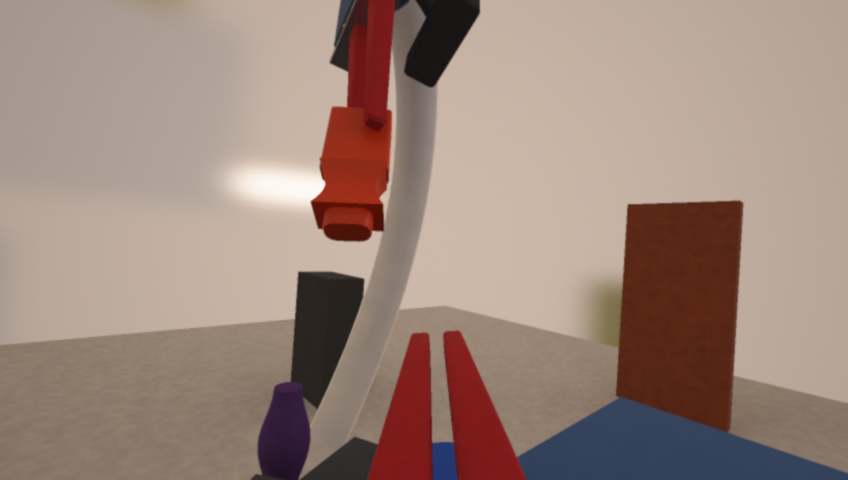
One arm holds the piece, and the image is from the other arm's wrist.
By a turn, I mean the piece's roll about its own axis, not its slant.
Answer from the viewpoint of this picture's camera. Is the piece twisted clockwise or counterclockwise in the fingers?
counterclockwise

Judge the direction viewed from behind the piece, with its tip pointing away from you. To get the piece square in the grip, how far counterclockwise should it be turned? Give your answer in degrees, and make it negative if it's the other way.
27

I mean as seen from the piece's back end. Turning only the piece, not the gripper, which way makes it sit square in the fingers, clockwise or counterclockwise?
counterclockwise

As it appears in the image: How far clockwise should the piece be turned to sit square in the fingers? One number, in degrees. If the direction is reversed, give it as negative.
27
